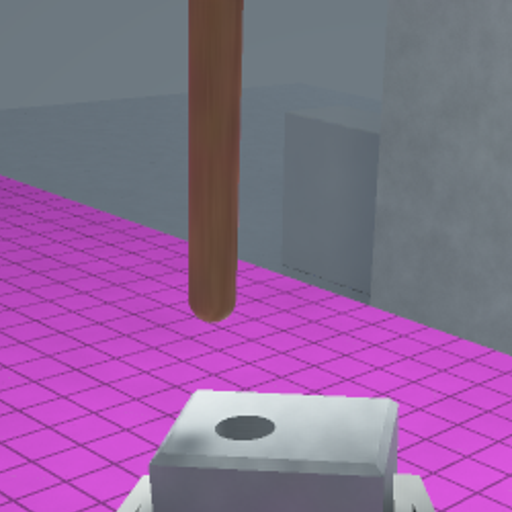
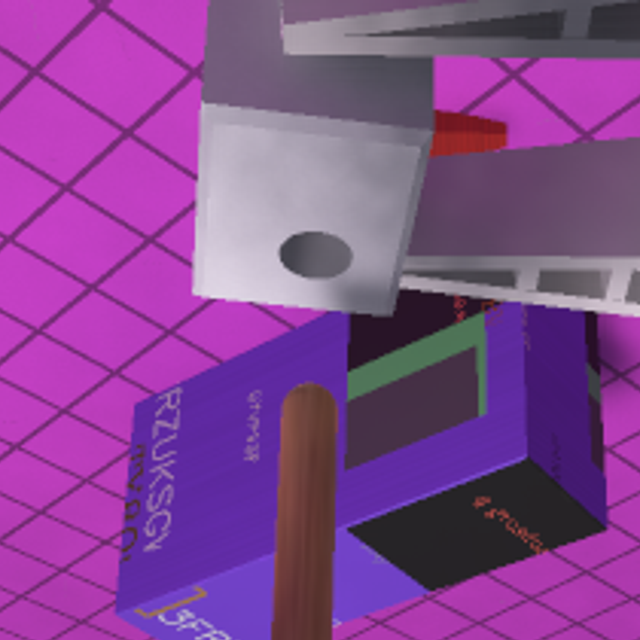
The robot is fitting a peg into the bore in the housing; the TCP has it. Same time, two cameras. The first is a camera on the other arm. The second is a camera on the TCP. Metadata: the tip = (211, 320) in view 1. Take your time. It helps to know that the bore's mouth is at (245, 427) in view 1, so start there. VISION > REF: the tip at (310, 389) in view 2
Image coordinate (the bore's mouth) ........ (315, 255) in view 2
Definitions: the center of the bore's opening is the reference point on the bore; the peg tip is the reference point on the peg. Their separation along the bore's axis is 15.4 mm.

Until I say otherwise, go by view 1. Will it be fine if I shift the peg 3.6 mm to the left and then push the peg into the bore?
No. That move goes the wrong way. Tilt the peg's back end 4° to the left, pivoting on its tip. Move the peg 3.6 mm to the right. Then push it straight in.
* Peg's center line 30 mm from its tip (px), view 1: (215, 81)
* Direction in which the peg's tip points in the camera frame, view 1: [-0.09, 0.88, 0.47]
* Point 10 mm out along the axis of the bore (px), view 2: (313, 329)
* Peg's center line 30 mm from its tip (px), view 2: (302, 622)
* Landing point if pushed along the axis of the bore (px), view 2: (315, 276)
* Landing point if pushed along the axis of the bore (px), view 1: (219, 427)
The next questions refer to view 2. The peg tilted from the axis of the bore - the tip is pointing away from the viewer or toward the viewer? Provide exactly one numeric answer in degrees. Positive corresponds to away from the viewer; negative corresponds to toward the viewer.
4
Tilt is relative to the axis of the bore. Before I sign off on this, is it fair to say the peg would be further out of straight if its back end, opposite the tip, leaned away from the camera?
No
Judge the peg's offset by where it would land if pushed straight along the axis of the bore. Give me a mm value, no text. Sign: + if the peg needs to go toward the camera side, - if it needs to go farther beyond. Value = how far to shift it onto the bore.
3.6
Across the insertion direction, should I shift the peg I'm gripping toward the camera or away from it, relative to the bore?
I should shift it toward the camera.
